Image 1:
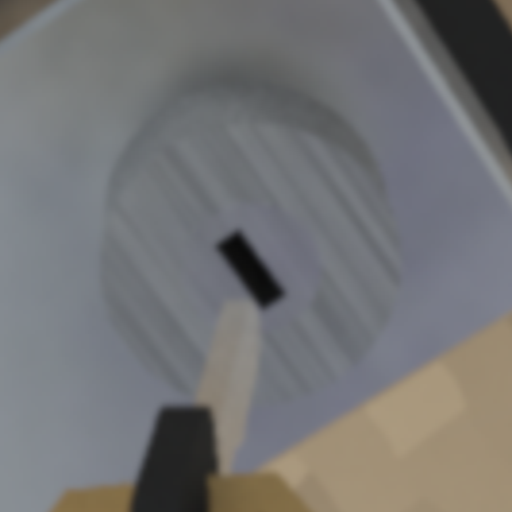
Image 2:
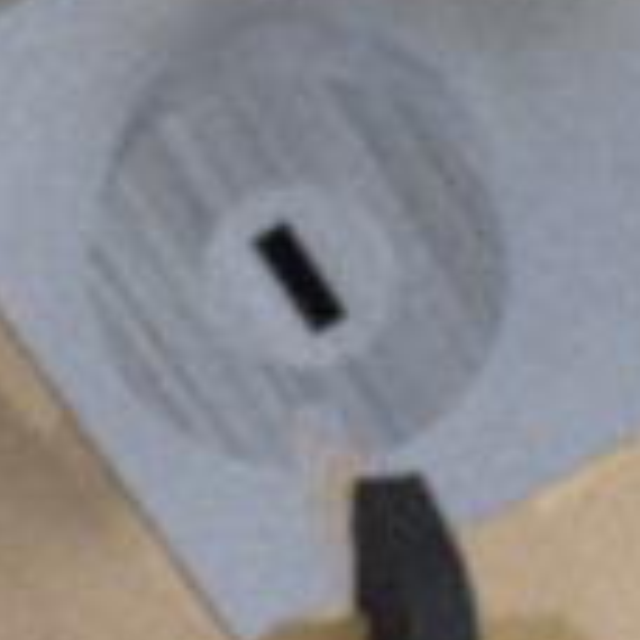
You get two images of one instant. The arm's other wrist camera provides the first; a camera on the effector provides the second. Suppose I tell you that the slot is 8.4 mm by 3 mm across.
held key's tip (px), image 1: (246, 325)
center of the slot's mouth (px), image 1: (250, 270)
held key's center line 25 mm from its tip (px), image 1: (205, 472)
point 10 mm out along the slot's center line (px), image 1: (255, 310)
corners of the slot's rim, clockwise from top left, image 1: (213, 245), (239, 228), (287, 294), (262, 311)
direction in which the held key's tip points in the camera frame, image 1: [0.15, -0.51, 0.85]
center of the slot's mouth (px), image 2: (299, 278)
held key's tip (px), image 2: (310, 430)
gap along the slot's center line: 19.9 mm
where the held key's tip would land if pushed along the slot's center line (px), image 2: (317, 316)
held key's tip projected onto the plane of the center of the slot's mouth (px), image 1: (237, 243)

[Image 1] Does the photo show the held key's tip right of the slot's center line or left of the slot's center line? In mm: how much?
left, 1.0 mm

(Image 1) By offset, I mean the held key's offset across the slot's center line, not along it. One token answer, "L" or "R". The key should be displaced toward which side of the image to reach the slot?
R

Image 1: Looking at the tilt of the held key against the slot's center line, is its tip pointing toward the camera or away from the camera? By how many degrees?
toward, 3 deg

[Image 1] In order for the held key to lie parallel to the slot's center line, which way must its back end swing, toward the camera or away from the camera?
toward

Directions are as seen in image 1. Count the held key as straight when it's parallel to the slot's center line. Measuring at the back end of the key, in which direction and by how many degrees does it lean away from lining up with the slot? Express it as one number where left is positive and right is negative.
+10°

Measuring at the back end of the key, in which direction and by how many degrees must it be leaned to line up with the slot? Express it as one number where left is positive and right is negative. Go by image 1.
-10°

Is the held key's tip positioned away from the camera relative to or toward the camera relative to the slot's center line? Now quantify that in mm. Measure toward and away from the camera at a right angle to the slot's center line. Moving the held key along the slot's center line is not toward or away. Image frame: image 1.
toward, 2.9 mm

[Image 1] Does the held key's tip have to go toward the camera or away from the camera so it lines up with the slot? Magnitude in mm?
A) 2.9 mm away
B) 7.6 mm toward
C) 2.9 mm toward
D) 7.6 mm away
A

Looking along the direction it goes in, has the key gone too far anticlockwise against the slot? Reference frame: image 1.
No

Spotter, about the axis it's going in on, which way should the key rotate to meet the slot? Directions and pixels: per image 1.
Counterclockwise

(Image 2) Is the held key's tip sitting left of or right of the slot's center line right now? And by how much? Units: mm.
right, 1.4 mm

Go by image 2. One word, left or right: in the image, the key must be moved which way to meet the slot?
left
